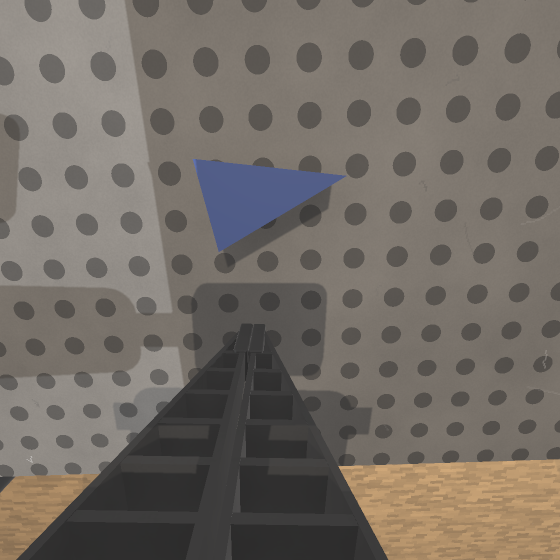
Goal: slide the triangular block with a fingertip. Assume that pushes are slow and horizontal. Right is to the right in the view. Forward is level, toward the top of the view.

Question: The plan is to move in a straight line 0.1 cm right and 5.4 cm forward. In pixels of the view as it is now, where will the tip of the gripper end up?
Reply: [252, 212]

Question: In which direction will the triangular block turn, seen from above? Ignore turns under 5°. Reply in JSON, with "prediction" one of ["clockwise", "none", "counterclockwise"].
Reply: {"prediction": "clockwise"}

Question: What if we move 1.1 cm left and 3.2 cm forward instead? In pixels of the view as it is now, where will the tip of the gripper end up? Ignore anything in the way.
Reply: [224, 267]
